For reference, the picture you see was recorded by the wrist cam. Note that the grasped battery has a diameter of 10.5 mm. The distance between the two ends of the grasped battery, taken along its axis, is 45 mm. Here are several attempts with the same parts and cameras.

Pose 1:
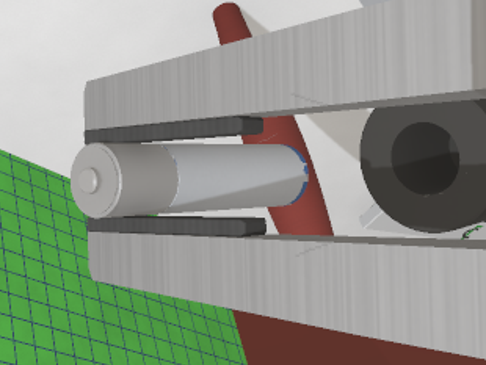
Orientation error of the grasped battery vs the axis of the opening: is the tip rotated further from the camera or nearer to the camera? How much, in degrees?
Further, 5°

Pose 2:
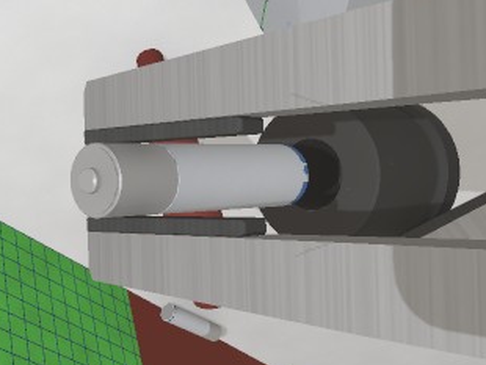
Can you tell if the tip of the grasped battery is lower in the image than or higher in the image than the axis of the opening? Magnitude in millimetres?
0.0 mm
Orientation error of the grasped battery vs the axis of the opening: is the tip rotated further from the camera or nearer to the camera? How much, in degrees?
0°
